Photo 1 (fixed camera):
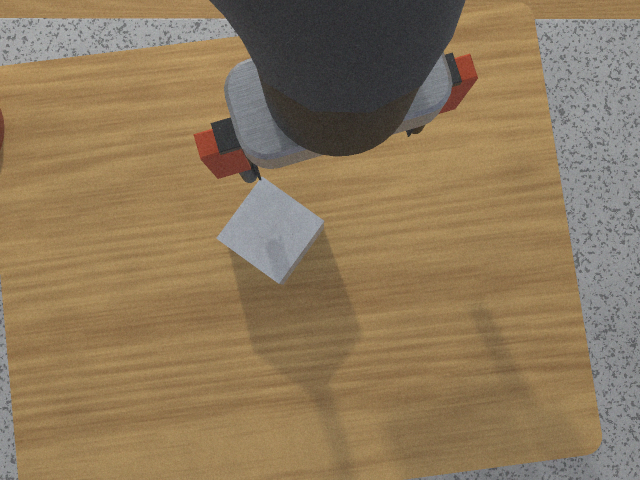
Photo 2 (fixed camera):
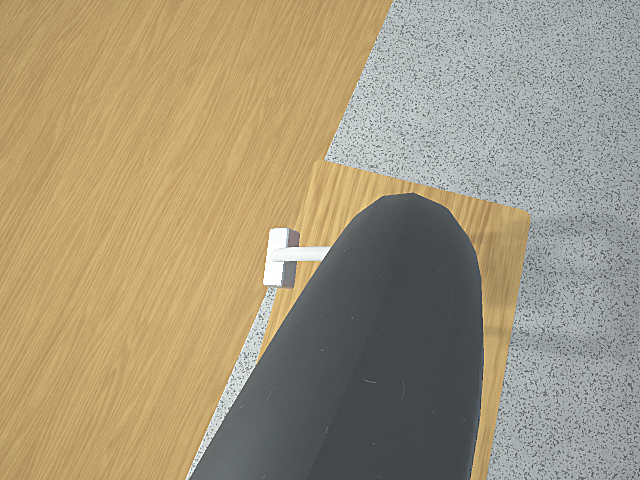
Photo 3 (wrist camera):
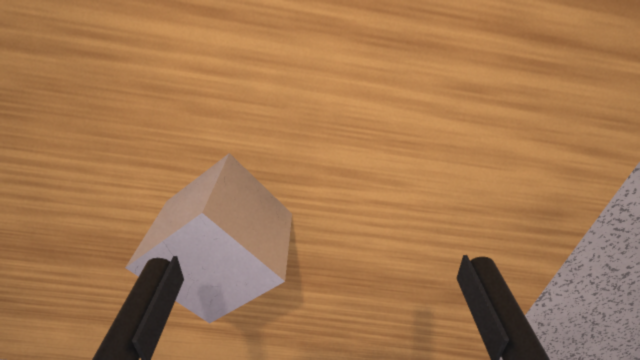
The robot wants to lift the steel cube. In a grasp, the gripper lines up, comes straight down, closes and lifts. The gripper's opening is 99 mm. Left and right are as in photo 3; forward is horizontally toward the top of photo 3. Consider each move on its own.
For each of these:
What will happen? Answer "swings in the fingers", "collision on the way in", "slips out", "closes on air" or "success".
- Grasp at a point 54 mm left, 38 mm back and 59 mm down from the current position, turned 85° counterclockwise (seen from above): success
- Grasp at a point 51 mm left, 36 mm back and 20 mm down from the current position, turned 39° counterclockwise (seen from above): closes on air
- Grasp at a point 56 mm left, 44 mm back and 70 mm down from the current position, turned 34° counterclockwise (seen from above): success
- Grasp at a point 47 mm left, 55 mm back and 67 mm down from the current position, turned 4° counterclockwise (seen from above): slips out
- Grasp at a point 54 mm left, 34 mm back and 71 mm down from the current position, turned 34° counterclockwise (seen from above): success
